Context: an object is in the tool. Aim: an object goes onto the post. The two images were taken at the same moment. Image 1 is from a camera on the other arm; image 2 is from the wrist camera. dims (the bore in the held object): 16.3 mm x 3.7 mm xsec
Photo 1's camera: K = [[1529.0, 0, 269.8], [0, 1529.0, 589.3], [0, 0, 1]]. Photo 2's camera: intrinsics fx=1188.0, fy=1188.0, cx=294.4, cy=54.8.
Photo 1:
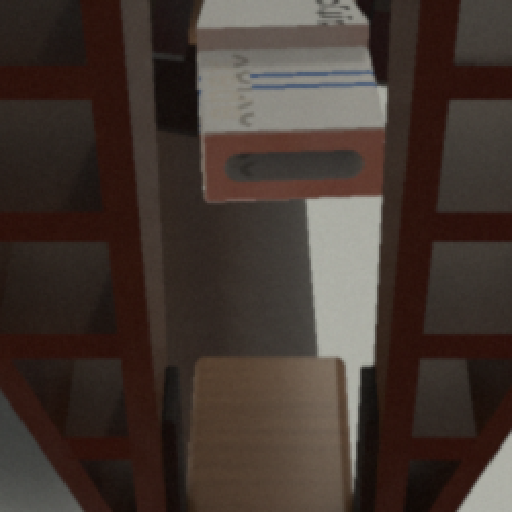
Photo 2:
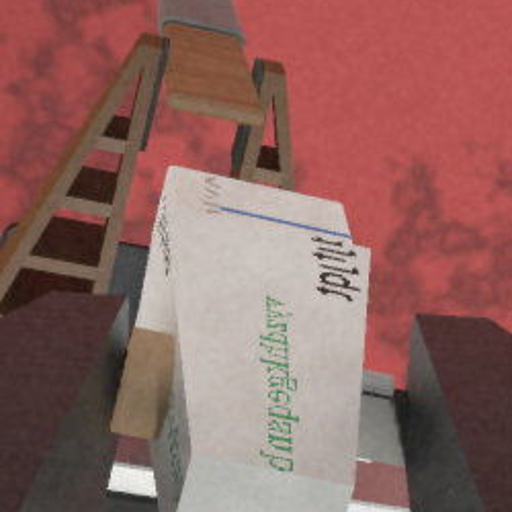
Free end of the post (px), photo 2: (215, 111)
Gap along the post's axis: 36.6 mm
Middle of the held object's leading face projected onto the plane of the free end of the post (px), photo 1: (298, 342)
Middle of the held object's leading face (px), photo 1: (294, 166)
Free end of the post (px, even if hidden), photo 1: (270, 363)
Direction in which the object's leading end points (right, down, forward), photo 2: [-0.05, -0.22, 0.97]
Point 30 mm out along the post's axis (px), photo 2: (227, 175)
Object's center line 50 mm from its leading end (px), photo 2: (256, 441)
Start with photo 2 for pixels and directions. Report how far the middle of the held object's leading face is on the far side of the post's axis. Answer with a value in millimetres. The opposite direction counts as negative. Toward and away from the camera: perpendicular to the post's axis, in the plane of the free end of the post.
3.5
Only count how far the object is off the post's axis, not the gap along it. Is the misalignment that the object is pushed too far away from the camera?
Yes
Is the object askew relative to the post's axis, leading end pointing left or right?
Right
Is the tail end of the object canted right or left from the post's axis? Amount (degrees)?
Left, 3 deg
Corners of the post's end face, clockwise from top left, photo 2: (172, 97), (260, 116), (258, 124), (170, 105)
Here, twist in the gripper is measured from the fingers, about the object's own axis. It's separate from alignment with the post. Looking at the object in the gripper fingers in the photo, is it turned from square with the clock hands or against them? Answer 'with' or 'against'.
with
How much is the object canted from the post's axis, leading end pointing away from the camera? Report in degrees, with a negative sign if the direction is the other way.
1
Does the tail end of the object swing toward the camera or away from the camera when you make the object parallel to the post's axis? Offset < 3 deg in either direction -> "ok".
ok
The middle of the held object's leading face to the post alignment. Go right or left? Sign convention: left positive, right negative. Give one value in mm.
1.5
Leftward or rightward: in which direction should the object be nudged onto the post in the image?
Leftward
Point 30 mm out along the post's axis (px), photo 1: (270, 214)
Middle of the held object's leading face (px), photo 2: (248, 217)
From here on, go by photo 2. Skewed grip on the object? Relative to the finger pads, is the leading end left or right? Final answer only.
Left
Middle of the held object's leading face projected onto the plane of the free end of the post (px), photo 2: (230, 131)
